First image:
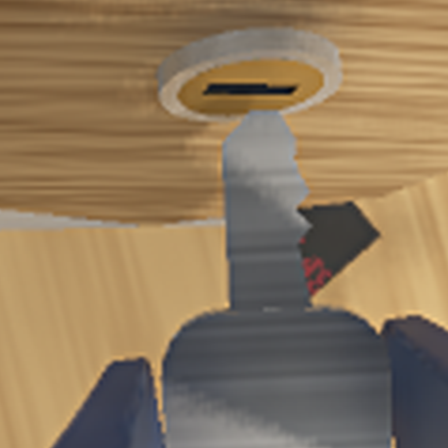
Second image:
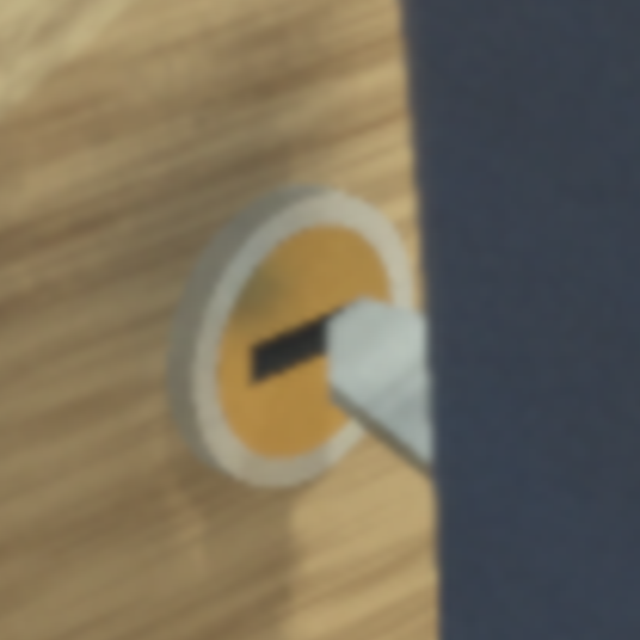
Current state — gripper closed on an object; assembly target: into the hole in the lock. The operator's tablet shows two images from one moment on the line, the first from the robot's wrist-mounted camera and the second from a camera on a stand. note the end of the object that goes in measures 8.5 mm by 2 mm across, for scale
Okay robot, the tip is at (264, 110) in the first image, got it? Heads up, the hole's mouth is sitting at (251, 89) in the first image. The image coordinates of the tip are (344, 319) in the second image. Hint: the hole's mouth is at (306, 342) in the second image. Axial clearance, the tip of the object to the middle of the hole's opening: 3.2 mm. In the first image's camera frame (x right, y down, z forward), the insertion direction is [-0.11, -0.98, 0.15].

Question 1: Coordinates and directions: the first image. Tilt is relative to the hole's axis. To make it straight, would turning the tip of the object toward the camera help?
No
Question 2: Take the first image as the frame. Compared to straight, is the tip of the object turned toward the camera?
Yes
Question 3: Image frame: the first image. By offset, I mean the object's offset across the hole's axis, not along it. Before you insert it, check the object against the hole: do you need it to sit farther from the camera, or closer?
Farther
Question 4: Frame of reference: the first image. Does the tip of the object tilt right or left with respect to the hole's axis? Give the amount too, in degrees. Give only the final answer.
right, 5°
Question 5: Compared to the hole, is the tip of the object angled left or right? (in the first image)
Right.
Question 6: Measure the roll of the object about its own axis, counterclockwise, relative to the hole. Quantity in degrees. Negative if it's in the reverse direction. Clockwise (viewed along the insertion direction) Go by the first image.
20
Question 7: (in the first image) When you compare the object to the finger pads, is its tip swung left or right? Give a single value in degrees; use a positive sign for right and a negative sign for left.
6
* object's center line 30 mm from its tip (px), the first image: (277, 419)
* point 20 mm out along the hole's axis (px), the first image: (275, 288)
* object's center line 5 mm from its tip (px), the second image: (405, 368)
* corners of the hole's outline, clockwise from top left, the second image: (248, 345), (361, 297), (361, 339), (250, 387)
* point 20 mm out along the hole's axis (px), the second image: (557, 443)
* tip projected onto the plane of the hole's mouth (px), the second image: (306, 304)
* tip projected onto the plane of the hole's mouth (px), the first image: (260, 79)
